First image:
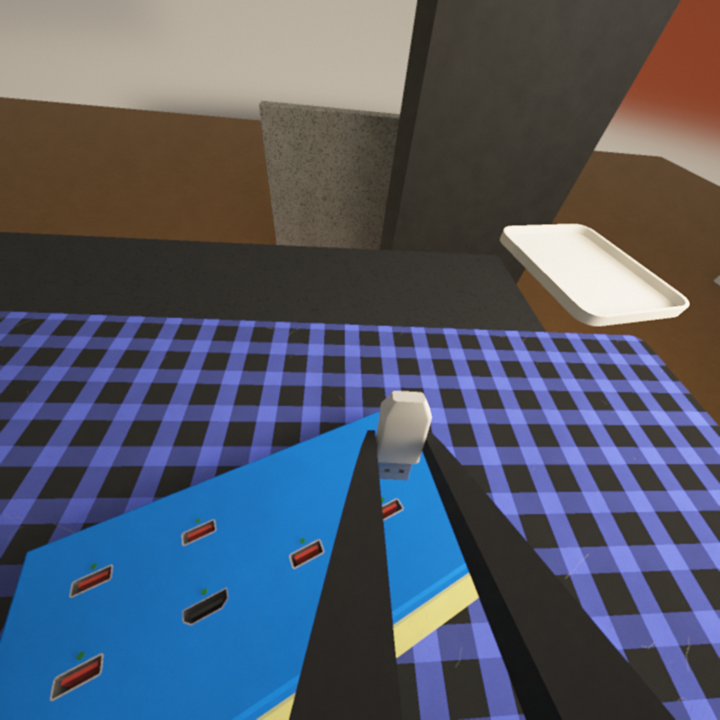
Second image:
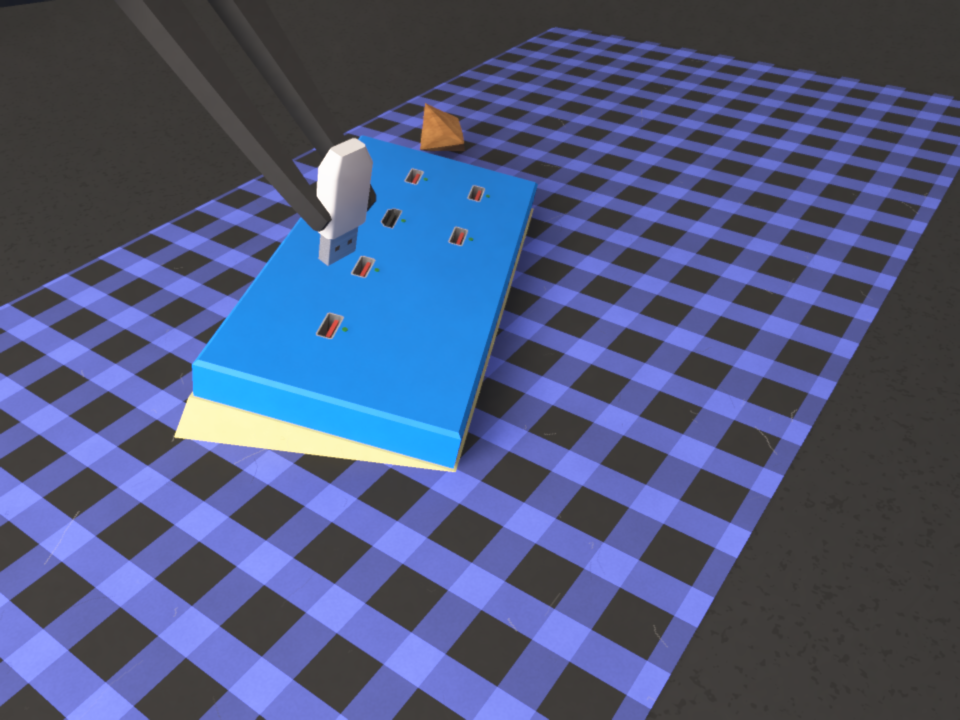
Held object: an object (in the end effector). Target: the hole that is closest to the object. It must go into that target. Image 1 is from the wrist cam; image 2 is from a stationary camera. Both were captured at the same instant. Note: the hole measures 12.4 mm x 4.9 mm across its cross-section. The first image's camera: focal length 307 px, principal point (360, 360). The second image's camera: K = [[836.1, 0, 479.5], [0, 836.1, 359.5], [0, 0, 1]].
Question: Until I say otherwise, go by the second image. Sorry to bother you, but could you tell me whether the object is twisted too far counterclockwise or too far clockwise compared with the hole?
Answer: Clockwise
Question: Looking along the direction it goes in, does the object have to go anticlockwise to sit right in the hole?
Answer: Yes
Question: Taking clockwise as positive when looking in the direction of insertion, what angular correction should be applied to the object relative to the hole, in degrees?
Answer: -27°
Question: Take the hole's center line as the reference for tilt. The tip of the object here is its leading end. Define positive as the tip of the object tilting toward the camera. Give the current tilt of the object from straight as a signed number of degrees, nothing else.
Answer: -6
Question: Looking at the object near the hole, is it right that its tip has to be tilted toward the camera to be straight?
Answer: Yes
